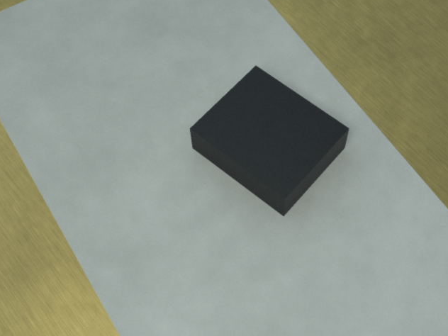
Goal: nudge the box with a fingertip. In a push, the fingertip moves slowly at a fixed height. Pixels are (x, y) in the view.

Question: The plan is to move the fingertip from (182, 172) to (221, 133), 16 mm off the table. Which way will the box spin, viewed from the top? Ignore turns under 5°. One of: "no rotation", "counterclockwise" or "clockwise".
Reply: clockwise
